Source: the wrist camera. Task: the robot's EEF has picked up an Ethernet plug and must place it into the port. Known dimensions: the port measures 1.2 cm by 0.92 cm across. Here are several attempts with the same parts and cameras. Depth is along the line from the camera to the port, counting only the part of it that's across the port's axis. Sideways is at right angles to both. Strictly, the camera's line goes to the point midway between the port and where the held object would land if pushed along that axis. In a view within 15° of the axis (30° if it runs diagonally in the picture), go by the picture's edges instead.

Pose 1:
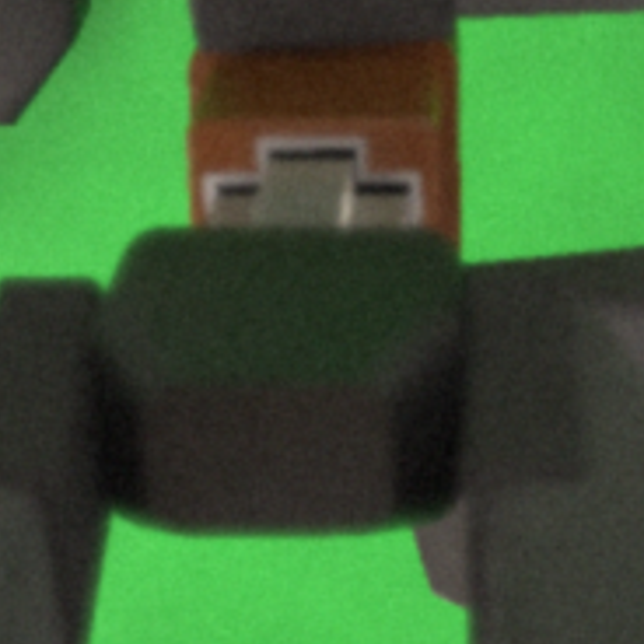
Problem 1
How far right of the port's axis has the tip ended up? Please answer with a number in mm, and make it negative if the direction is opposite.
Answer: 0.0

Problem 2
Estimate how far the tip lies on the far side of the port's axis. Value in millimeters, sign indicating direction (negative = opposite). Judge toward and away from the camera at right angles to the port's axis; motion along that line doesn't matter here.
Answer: 0.0

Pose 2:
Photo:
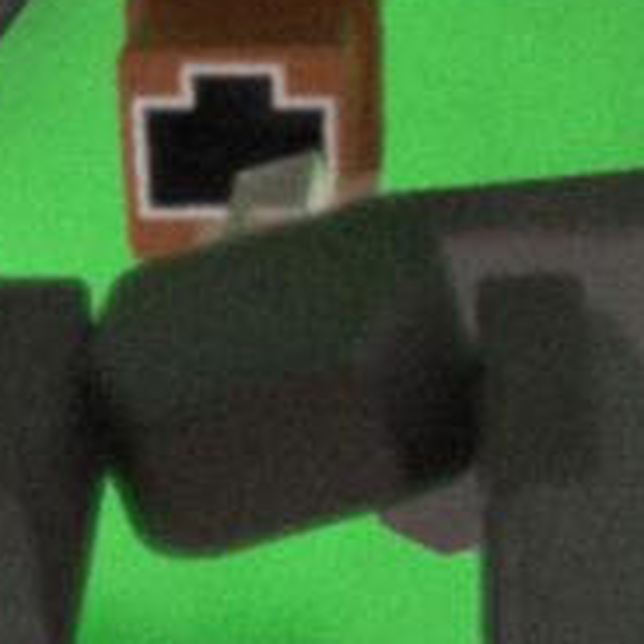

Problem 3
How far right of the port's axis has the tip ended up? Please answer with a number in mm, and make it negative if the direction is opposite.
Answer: 5.6

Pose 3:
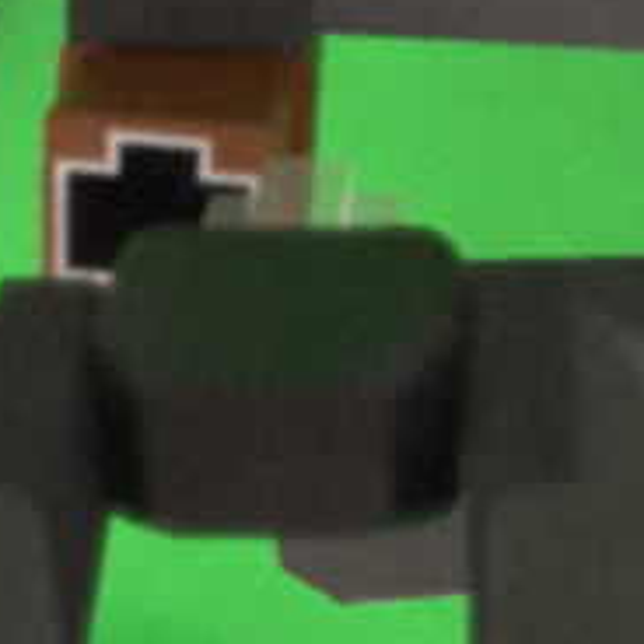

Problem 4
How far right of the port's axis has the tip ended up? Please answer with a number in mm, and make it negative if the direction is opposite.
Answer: 9.7

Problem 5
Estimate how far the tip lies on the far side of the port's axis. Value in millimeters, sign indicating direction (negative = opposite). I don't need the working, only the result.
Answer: -5.7

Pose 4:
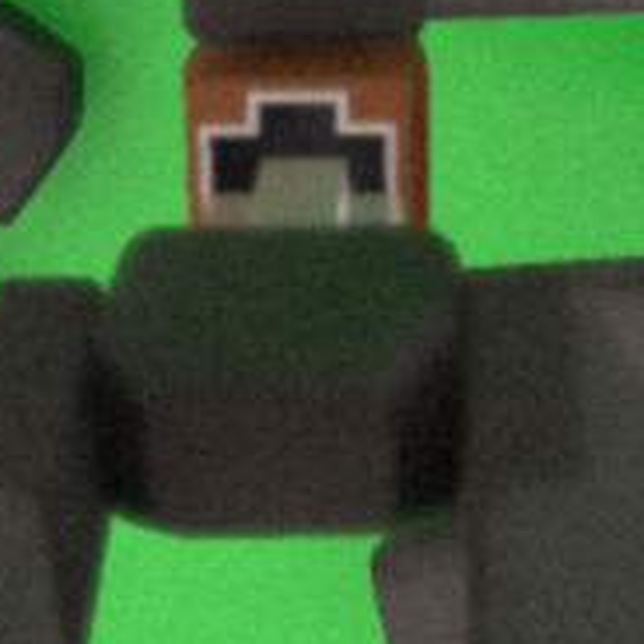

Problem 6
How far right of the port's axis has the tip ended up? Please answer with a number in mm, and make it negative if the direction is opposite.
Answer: 1.2

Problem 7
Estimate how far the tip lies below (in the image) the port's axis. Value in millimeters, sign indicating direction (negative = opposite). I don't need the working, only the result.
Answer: 1.5

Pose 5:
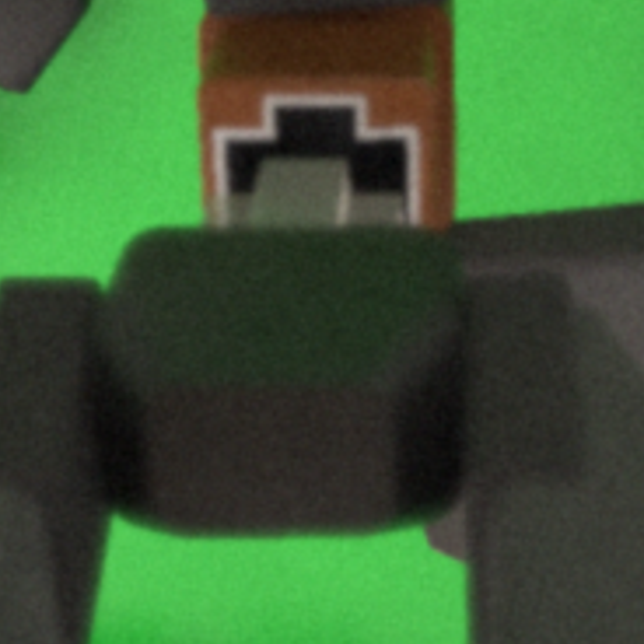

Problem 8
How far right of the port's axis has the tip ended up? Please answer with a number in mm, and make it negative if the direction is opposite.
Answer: 0.0

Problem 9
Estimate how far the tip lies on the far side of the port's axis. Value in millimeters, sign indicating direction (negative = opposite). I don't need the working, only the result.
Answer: 0.0

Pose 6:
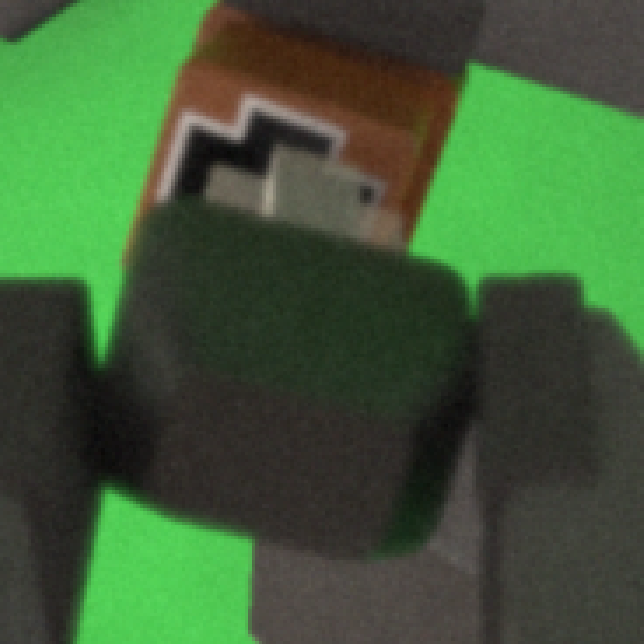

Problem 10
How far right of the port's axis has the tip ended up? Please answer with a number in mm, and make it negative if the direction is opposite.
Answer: 2.5

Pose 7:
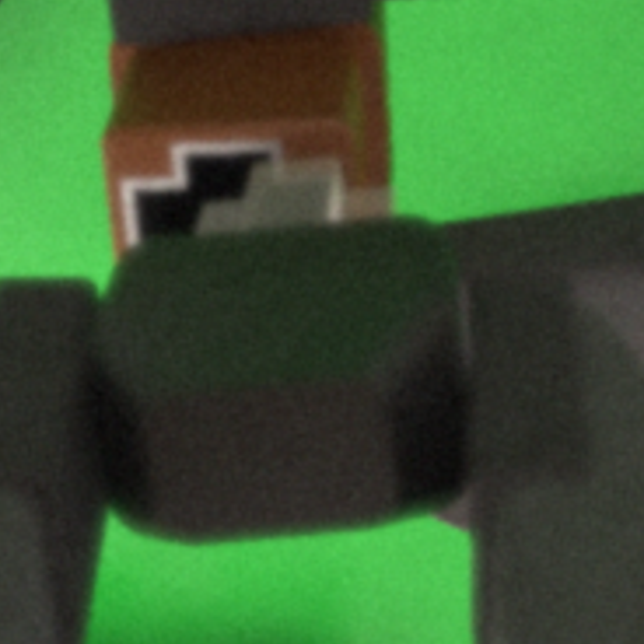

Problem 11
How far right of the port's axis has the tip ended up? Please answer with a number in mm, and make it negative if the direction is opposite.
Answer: 4.5

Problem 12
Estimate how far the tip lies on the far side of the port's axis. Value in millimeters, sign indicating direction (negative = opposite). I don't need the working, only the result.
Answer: -1.3
